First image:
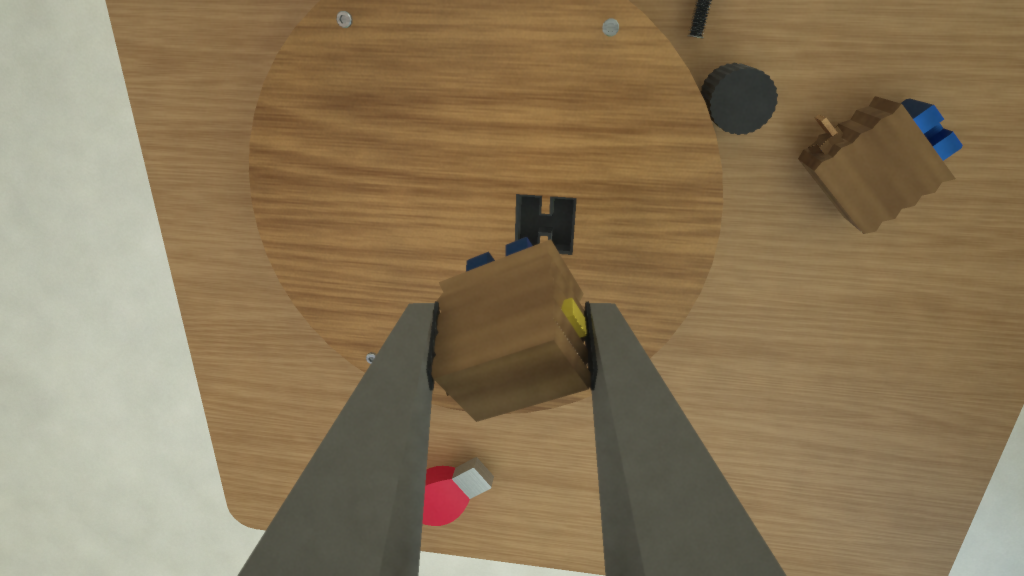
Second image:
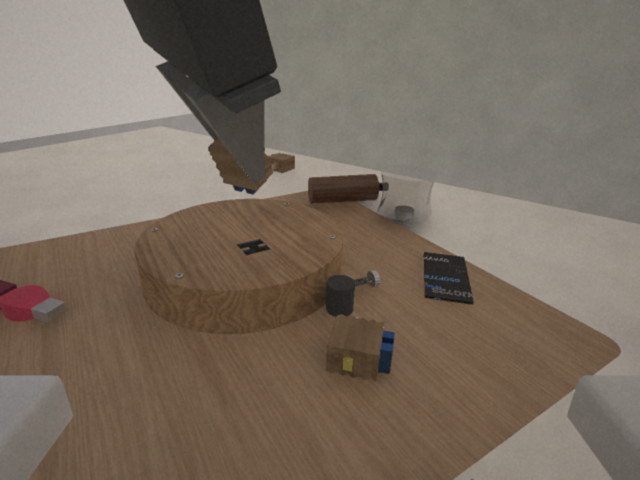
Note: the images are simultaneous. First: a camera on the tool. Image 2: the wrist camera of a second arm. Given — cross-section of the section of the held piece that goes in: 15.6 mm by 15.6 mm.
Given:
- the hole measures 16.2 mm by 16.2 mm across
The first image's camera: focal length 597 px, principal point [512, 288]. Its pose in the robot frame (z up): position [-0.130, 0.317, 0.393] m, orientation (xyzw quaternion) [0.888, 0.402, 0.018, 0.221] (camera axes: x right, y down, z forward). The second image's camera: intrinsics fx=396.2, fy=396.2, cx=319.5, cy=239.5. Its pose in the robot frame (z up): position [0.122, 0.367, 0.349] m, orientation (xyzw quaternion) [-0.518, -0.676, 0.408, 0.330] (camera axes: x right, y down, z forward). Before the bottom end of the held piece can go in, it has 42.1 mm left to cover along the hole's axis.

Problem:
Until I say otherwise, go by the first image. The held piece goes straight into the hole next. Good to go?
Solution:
No. Swing the held piece's rear end 13.6° left and 17.5° to the near side, pivoting on its tip. Turn it 27.1° clockwise, as seen from its rear end. Move the held piece 4.4 mm right and 1.3 mm to the far side. Then push it straight in.
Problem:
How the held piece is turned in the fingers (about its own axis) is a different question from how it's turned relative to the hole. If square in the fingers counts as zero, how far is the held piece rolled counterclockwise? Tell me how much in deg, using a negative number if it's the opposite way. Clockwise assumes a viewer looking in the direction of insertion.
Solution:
27.1
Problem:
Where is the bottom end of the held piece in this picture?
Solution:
[511, 269]
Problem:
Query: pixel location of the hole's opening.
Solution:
[544, 224]
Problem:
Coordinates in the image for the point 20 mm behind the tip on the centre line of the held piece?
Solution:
[511, 333]
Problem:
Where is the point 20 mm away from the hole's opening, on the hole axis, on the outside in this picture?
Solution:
[537, 247]
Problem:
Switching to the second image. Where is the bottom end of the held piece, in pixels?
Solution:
[251, 185]
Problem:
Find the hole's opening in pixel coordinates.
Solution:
[253, 246]
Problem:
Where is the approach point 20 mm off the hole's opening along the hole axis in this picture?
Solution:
[251, 220]
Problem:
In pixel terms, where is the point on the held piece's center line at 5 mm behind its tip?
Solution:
[248, 179]
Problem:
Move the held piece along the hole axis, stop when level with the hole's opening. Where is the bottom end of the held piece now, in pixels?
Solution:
[254, 243]
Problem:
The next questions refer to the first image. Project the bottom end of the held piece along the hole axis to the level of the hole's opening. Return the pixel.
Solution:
[532, 216]
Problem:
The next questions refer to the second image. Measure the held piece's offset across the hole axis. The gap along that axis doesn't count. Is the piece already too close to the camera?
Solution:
No
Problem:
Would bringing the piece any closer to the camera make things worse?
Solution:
No
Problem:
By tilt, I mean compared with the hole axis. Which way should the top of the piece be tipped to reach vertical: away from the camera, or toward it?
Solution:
away
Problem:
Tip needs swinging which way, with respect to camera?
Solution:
Toward the camera.
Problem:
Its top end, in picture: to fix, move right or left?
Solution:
right
